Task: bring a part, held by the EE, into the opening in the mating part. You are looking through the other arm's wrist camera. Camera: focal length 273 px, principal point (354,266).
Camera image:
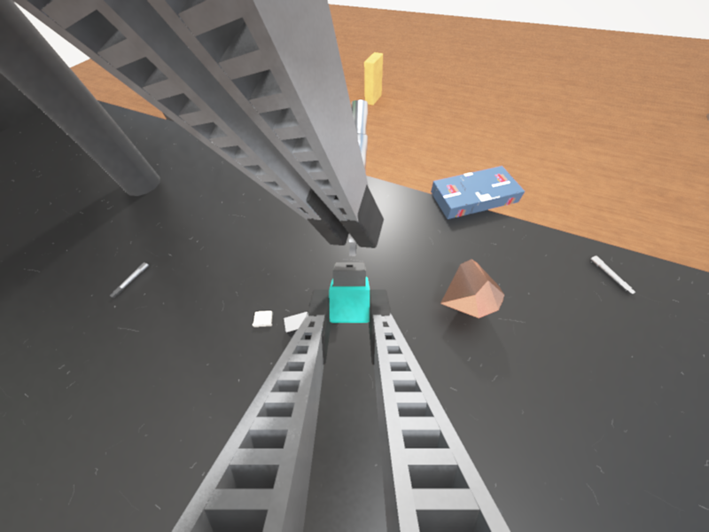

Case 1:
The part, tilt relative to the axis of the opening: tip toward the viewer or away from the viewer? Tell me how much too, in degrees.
0°
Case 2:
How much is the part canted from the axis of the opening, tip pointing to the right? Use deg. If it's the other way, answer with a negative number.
-3
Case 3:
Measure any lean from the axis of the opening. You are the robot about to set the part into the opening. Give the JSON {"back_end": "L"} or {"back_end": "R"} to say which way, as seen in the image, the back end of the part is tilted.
{"back_end": "R"}
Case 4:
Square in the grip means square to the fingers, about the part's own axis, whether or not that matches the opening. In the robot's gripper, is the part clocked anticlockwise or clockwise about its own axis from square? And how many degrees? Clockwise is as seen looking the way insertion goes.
Can't tell exactly from this view: probably between 4° clockwise and 36° anticlockwise. I'd look again from closer, or from another side.
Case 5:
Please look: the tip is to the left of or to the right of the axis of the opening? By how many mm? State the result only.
right, 1 mm
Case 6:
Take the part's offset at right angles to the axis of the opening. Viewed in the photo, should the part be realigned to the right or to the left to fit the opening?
Left
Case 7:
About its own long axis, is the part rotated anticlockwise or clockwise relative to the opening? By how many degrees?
Hard to tell from this view: somewhere between 21° clockwise and 19° anticlockwise. I'd look again from closer, or from another side.
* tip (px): (352,255)
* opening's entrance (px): (349,265)
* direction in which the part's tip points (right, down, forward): [-0.05, 0.98, 0.21]
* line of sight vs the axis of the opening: 77°
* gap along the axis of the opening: 6 mm
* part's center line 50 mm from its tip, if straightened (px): (352,132)
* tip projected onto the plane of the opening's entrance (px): (352,267)
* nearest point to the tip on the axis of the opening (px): (349,254)
